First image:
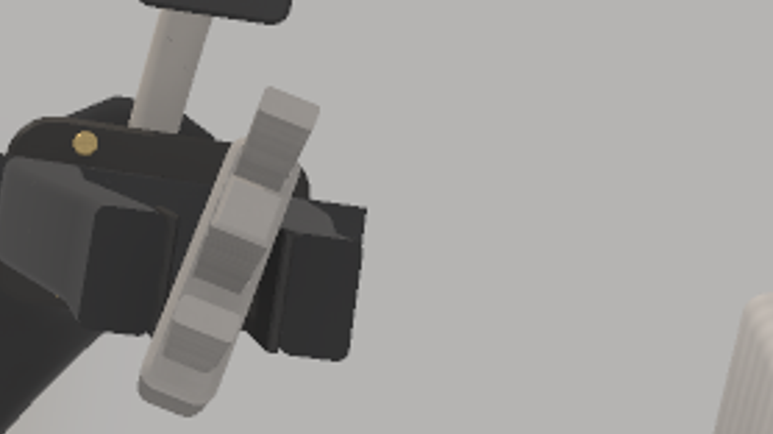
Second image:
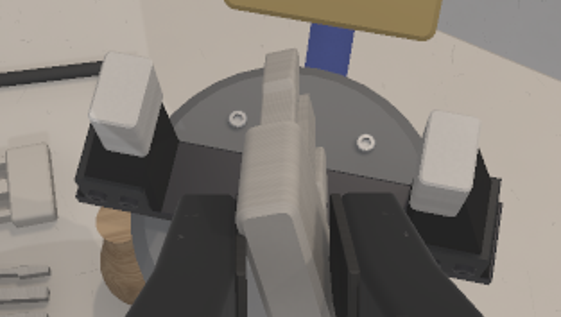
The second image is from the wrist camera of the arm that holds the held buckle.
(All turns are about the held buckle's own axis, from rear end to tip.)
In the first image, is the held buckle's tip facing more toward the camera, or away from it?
Toward
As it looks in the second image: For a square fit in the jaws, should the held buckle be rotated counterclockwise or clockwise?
Clockwise
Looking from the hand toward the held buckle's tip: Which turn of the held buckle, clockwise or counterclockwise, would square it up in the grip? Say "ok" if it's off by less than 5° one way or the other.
Clockwise
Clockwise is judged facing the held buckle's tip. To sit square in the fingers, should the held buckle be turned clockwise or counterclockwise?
Counterclockwise
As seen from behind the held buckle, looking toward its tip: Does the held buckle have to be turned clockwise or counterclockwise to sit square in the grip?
Clockwise
